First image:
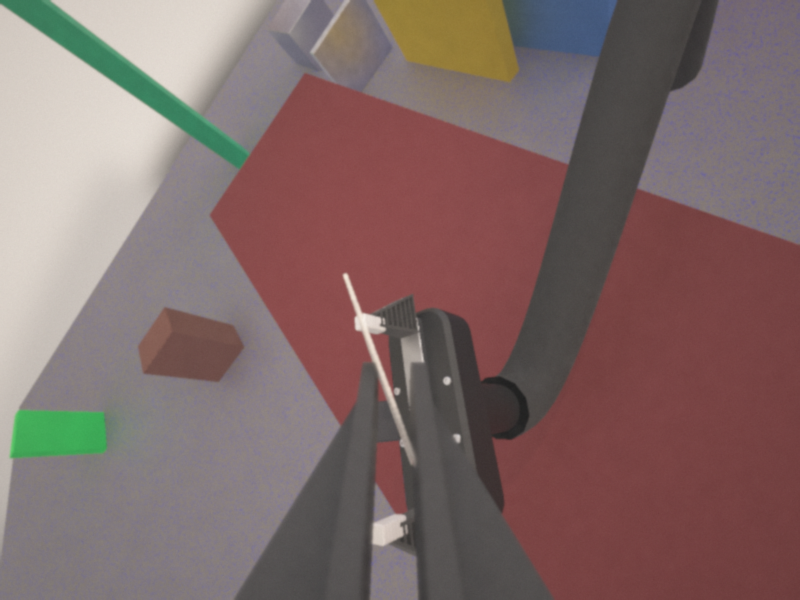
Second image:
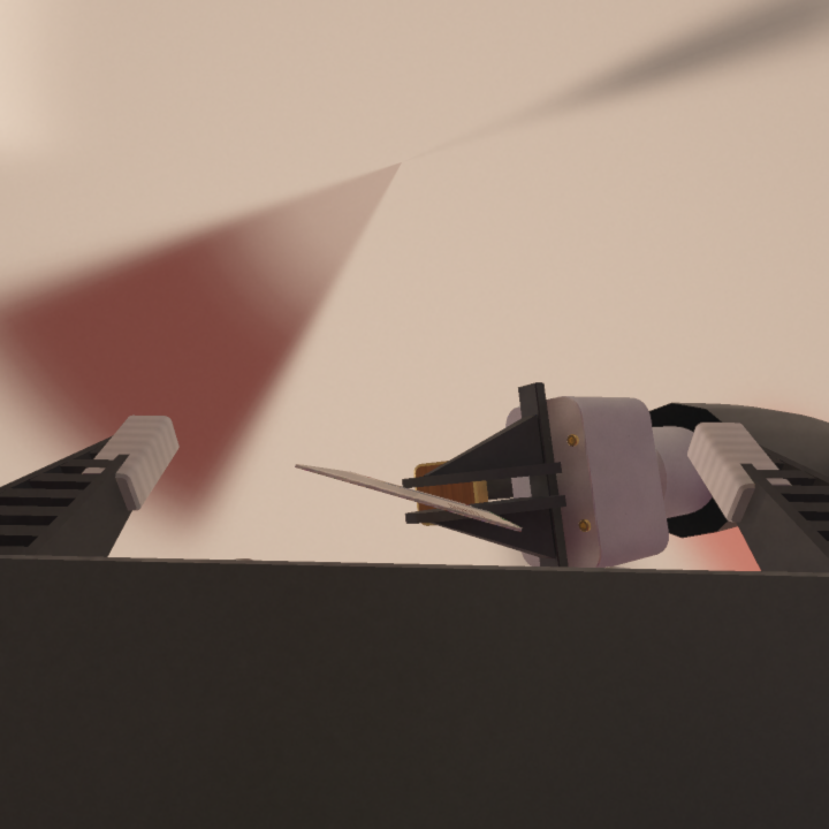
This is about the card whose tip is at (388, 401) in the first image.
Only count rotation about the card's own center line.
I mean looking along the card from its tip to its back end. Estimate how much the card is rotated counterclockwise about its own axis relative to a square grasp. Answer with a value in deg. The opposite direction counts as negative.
-21
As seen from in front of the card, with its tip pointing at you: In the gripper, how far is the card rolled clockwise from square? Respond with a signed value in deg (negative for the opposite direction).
21
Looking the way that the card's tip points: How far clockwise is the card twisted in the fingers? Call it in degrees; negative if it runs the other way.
-21
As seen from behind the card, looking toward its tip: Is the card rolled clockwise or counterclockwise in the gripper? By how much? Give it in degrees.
counterclockwise, 21 degrees
